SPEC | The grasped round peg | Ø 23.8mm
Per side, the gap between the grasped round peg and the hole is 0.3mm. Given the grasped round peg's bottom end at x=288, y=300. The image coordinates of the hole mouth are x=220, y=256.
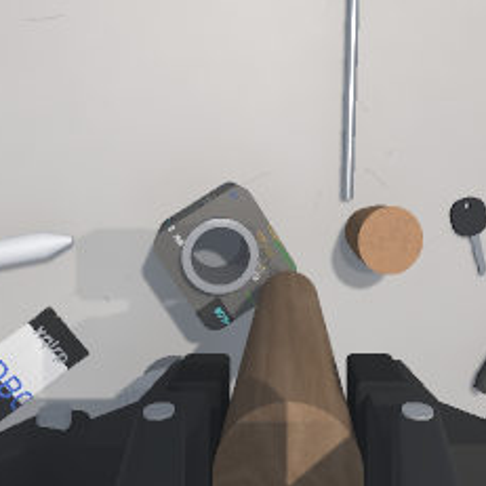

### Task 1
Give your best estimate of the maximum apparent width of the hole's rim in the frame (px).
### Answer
60 px
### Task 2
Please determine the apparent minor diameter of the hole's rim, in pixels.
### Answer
58 px
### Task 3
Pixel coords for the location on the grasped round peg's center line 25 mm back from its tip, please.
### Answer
x=288, y=317
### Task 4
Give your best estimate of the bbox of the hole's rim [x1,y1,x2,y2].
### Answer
[190, 226, 249, 285]
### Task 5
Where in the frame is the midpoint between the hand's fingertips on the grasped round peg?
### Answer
x=288, y=406
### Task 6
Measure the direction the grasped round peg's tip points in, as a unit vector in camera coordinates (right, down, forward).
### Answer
[0.00, 0.00, 1.00]
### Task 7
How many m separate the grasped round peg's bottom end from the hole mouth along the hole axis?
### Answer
Unclear from nearly end-on: probably 0.0070 to 0.0290 m. A look from the side would help.
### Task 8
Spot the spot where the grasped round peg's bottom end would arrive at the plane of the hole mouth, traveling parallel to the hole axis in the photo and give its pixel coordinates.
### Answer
x=281, y=291
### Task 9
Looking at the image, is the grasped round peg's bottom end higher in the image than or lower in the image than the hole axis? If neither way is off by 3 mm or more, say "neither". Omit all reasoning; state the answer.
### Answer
lower
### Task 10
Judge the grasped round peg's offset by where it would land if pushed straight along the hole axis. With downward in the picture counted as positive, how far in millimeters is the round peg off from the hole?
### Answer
+16.1 mm
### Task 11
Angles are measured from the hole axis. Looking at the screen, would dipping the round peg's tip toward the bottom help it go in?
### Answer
No
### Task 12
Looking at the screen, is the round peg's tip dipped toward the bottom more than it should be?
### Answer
Yes
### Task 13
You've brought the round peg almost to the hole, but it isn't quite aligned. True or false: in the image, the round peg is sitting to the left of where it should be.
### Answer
False
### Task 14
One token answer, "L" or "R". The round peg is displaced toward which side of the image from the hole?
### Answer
R
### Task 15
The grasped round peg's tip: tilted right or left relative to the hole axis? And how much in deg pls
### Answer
right, 11°
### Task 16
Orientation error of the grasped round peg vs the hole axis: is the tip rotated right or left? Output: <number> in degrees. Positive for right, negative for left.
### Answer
11
